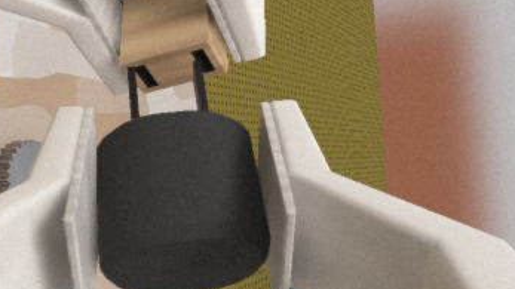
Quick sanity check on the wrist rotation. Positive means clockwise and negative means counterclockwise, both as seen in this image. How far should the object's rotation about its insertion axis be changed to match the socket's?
-22°
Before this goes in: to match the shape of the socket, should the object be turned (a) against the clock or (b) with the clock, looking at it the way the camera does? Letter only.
a
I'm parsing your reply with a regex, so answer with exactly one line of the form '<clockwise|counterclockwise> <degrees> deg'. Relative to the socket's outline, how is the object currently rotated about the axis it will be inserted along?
clockwise 22 deg
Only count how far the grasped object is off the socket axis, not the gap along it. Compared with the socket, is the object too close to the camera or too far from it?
Too close
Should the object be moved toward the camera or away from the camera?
away from the camera
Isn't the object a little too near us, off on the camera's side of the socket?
Yes
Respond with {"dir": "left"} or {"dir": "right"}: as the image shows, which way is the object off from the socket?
{"dir": "left"}
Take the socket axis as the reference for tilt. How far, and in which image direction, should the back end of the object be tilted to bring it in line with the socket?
6° to the left
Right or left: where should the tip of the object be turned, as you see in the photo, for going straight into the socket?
right
